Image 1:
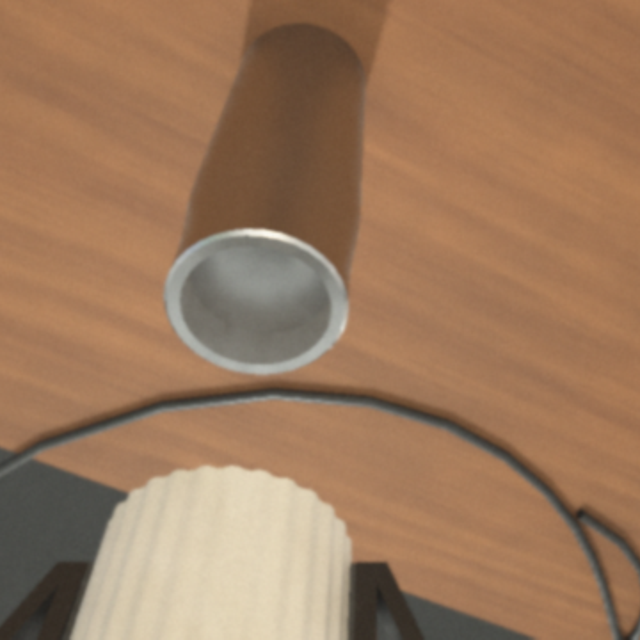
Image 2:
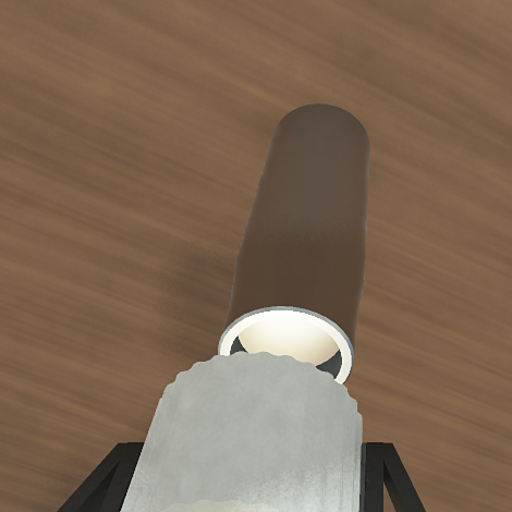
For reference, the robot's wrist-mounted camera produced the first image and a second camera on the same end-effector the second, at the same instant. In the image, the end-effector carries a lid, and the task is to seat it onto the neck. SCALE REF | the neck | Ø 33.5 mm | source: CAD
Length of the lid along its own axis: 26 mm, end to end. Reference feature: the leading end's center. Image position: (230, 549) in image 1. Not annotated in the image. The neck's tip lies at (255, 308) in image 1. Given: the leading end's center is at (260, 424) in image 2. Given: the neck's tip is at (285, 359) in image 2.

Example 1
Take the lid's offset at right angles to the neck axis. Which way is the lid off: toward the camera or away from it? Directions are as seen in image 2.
Toward the camera, 20.3 mm.
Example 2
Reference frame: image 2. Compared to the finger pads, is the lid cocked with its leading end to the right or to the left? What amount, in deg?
0°
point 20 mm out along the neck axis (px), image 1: (238, 391)
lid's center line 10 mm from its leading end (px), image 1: (218, 613)
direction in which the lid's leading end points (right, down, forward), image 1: [0.00, -0.46, 0.89]
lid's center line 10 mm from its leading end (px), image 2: (250, 476)
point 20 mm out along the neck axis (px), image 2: (273, 434)
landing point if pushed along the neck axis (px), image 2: (284, 296)
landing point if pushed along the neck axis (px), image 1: (258, 391)
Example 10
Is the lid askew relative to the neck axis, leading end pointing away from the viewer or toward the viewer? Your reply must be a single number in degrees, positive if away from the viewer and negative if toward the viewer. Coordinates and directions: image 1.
0
